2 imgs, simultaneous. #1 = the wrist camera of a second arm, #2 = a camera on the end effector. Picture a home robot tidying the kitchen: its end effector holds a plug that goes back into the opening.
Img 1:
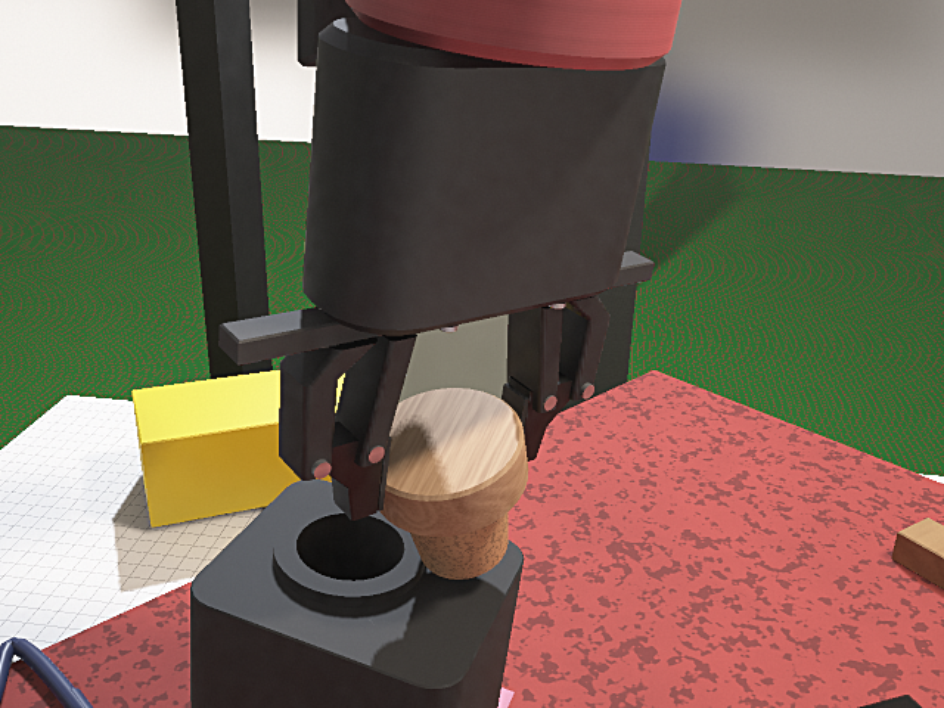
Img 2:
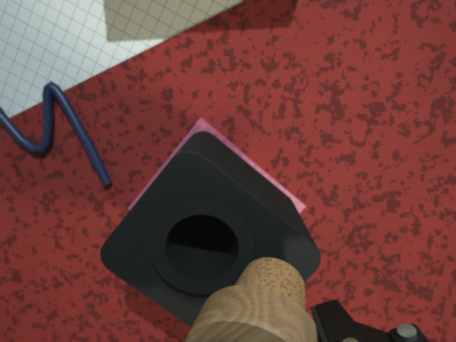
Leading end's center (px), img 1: (463, 543)
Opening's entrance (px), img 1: (350, 545)
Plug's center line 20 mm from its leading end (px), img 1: (453, 495)
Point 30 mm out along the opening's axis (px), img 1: (357, 459)
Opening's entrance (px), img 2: (201, 249)
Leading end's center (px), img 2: (272, 284)
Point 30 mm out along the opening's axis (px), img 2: (193, 292)
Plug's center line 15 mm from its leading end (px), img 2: (265, 310)
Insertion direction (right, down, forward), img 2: [0.01, -0.25, 0.97]
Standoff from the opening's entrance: 6 mm
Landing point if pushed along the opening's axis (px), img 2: (271, 275)
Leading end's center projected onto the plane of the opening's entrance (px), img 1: (461, 559)

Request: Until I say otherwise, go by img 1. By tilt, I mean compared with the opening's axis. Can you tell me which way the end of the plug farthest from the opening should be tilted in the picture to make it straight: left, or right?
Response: Right

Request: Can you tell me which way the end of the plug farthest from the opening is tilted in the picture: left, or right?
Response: Left

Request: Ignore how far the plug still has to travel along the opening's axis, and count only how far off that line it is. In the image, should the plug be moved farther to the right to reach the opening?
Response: No

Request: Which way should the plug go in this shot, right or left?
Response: It should go left.

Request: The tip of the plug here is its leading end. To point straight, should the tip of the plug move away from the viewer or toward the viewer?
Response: toward

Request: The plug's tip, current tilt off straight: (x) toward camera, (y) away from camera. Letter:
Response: y

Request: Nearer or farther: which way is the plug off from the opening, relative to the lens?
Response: Nearer

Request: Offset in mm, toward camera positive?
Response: 2 mm
